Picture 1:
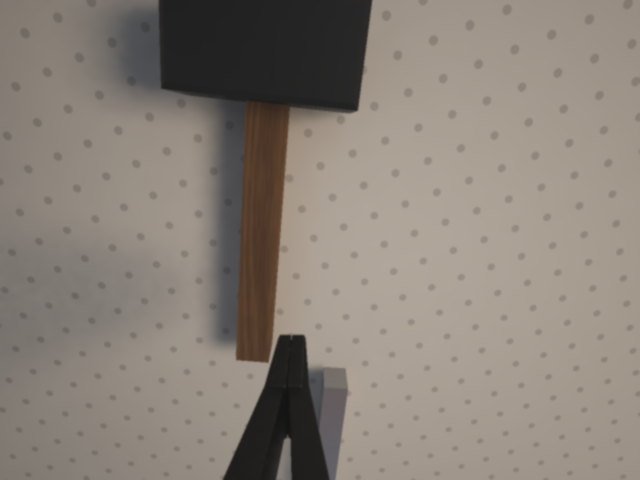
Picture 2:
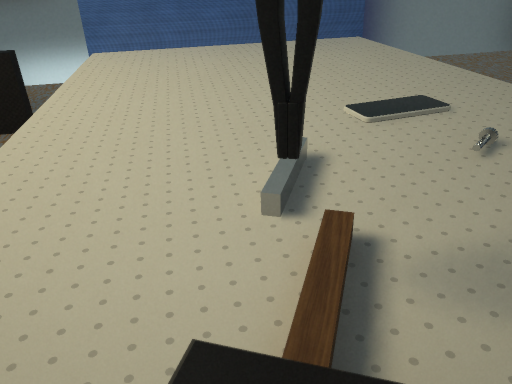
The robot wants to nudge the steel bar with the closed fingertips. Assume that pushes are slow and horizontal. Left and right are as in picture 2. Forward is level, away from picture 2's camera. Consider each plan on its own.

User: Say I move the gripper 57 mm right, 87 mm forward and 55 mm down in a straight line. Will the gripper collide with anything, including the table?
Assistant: No.

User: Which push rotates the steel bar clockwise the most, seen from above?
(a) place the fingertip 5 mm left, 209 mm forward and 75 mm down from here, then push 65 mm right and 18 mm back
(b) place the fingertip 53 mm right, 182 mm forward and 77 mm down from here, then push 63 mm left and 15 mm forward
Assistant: (a)

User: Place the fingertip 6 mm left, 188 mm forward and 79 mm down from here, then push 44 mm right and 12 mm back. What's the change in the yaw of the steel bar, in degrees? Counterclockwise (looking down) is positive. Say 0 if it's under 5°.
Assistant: -28
